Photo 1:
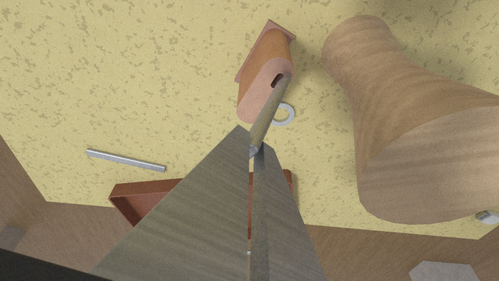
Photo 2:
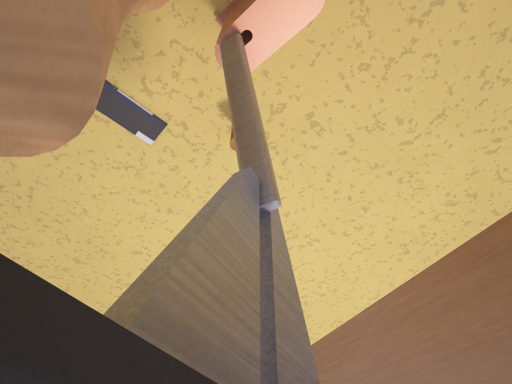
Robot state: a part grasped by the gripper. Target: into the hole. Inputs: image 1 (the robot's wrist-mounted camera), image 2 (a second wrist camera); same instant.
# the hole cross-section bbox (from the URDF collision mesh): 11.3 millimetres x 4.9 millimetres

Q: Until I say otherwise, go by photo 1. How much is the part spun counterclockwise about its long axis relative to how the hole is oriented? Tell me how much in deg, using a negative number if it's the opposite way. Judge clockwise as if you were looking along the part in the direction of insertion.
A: -12
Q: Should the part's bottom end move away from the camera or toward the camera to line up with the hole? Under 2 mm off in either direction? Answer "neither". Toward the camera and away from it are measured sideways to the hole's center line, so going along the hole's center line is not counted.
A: neither
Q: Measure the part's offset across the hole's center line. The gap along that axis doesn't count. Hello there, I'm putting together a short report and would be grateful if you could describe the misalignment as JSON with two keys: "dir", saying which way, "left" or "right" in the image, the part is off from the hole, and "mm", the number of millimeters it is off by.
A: {"dir": "right", "mm": 4.5}
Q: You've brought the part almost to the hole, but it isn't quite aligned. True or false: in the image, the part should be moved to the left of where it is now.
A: True
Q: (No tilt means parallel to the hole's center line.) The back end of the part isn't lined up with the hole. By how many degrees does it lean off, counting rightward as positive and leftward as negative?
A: -12°
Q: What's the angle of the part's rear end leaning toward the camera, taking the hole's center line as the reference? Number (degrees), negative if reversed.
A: 13
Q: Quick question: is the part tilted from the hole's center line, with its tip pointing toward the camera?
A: no
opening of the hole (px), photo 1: (277, 81)
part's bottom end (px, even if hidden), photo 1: (284, 80)
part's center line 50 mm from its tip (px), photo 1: (267, 112)
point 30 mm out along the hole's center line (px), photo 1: (280, 107)
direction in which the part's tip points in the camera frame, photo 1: [0.27, -0.50, 0.82]
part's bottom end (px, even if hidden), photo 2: (230, 41)
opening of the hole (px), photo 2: (241, 41)
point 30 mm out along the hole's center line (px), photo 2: (237, 65)
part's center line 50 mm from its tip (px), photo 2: (246, 121)
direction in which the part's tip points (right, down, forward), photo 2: [-0.14, -0.82, 0.56]
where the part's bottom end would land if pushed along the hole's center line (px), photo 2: (231, 40)
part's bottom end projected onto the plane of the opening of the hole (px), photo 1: (284, 79)
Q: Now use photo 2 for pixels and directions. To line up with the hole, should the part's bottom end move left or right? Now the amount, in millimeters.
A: right, 4.4 mm
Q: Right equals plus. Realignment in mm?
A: 4.4 mm
